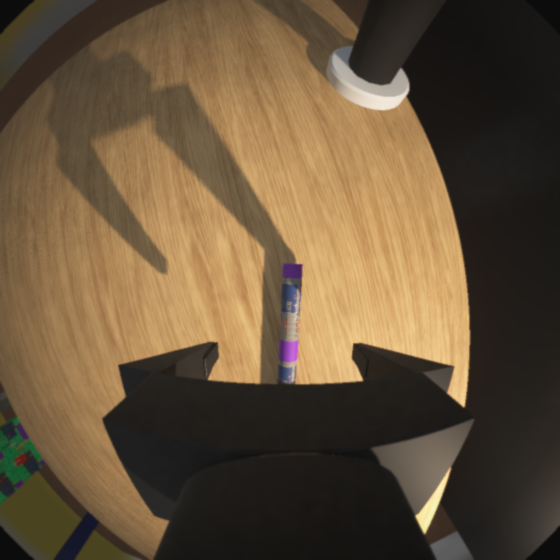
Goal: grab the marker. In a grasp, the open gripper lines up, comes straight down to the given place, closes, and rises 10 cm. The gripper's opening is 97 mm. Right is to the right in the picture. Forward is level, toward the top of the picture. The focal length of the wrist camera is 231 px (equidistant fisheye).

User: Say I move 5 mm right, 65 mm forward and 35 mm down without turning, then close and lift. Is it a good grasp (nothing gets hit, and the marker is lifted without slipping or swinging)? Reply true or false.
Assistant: true

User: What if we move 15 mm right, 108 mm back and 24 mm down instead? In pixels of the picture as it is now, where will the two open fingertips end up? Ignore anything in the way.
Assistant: [250, 437] and [347, 435]
